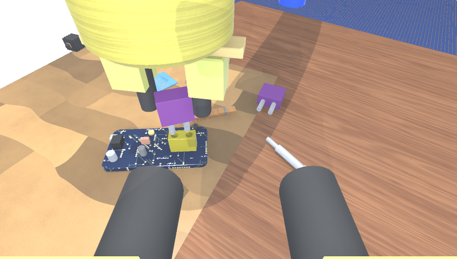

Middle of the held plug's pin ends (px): (180, 131)
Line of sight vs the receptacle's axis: 43 deg
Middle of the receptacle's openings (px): (181, 134)
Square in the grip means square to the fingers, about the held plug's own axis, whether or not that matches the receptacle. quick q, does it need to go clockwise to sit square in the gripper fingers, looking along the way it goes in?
yes
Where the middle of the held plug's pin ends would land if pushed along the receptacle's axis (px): (180, 134)
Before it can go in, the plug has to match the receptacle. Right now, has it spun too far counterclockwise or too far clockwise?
counterclockwise
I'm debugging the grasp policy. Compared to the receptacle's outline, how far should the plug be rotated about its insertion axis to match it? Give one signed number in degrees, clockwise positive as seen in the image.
14°
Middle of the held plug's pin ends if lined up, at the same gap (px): (181, 130)
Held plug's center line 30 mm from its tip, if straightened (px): (174, 102)
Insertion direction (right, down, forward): [-0.03, 0.70, 0.72]
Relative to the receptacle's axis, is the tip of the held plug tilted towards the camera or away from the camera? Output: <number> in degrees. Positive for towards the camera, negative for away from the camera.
-2
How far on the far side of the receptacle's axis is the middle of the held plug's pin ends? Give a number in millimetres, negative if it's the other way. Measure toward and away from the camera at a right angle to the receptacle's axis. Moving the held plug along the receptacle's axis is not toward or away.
0
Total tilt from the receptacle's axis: 2 deg
